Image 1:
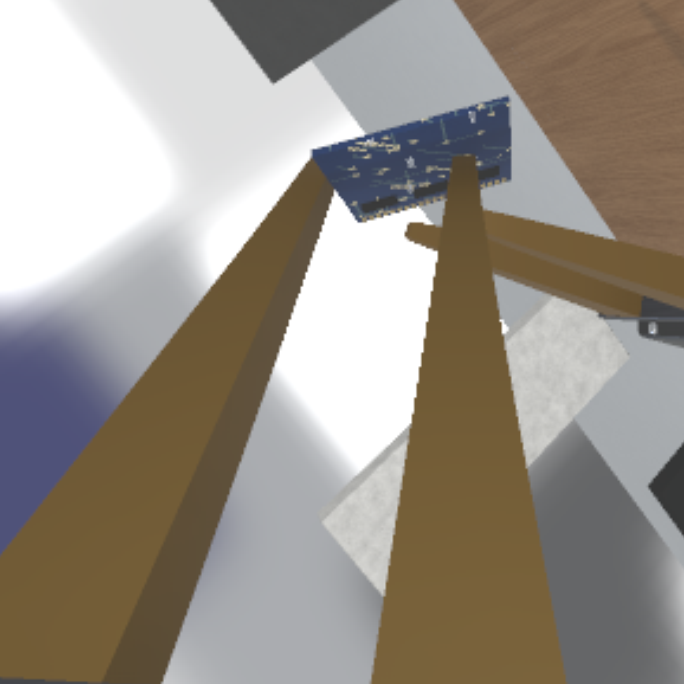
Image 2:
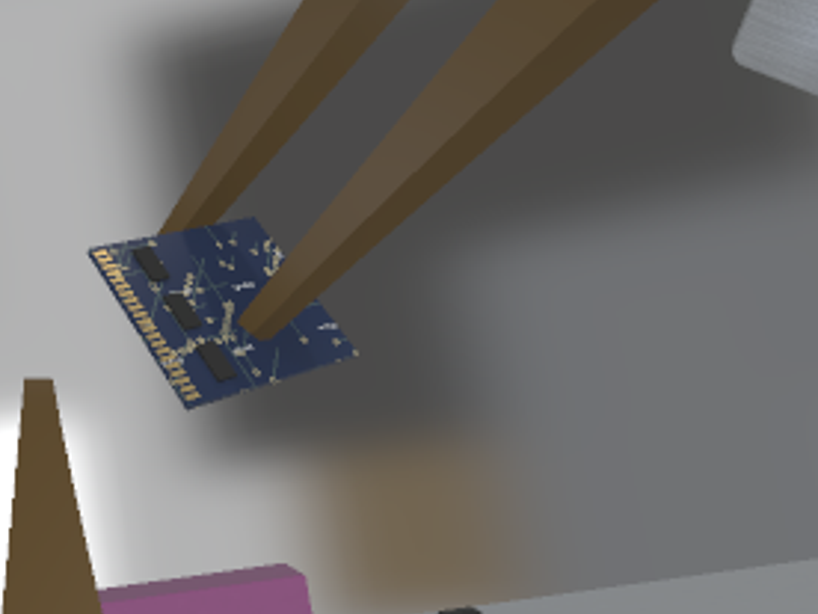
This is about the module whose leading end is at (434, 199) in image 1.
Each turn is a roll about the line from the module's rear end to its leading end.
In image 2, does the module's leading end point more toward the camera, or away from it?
toward

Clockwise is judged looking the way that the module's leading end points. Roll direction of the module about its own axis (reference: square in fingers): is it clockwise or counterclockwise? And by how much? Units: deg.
18° counterclockwise
